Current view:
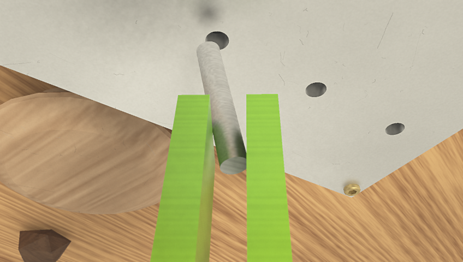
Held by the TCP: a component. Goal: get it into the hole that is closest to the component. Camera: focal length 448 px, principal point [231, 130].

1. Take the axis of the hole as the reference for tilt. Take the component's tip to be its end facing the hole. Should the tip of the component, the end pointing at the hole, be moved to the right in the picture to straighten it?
Yes
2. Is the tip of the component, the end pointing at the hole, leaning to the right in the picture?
No
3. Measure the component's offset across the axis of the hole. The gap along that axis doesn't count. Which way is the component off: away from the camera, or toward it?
toward
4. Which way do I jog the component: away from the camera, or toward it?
away
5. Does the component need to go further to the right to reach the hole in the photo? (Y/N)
Y
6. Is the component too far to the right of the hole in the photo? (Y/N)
N
